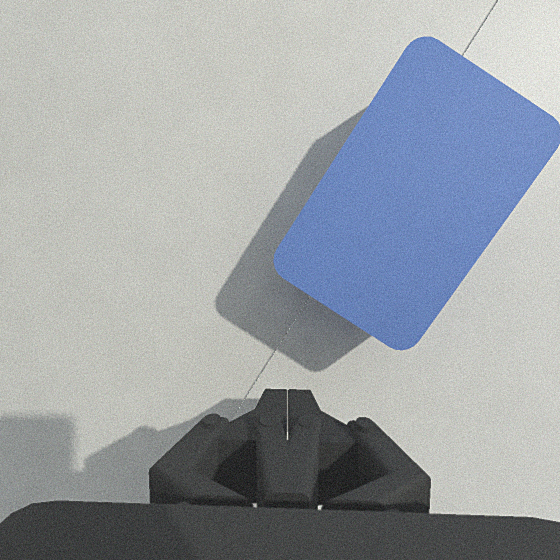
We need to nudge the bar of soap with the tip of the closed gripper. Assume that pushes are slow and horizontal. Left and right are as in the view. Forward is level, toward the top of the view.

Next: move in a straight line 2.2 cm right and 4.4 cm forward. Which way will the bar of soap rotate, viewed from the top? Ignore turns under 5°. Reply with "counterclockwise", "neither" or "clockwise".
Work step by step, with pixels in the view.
The push goes from (287, 412) to (352, 290).
In the view, it goes mostly up.
The center of mass is at (395, 208). Projected to the push's height, it's at (402, 205).
The push's line passes through the center of mass.
Pushing up, through the center of mass, slides it with almost no turn.
Answer: neither
